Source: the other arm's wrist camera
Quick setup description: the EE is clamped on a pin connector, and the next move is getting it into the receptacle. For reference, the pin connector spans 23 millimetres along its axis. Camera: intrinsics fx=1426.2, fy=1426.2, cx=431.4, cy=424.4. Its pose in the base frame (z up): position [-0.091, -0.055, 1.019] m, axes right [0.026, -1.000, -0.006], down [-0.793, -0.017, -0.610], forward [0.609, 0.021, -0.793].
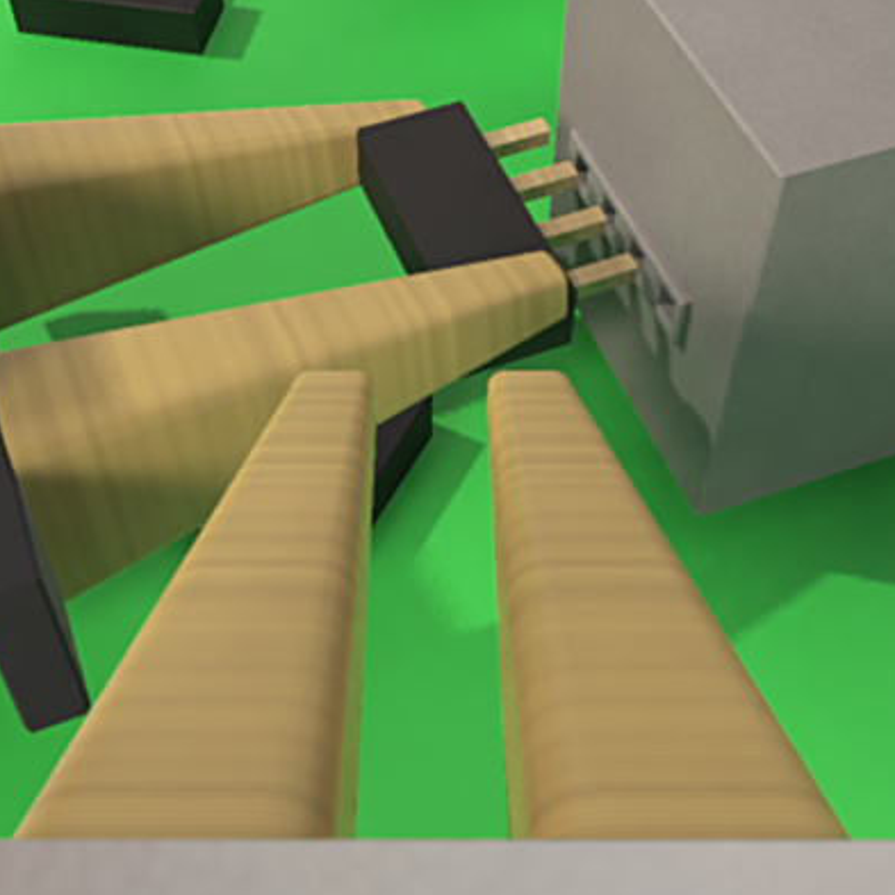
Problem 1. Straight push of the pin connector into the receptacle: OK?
Not yet. Turn the pin connector 3° counterclockwise, as seen from its back end. Move the pin connector 5.3 mm down in the image and 2.0 mm towards the camera. Then push it straight in.

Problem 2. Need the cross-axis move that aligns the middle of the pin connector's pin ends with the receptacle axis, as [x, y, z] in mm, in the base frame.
[-4.9, -1.9, -2.1]

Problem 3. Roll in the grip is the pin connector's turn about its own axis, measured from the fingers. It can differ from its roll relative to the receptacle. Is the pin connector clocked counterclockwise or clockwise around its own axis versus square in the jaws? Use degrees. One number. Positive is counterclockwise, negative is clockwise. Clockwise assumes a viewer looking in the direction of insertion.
-14

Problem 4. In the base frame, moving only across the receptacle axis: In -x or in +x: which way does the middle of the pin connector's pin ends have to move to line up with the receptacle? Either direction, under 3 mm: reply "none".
-x
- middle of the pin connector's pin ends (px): (587, 196)
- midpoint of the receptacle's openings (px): (619, 234)
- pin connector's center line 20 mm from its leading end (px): (432, 242)
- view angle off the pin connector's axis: 68°
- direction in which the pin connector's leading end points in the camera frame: [0.93, -0.30, 0.22]
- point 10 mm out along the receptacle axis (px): (542, 255)
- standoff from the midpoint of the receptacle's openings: 2.1 mm
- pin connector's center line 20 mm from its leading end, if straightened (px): (430, 238)
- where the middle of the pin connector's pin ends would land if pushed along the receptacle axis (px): (603, 192)
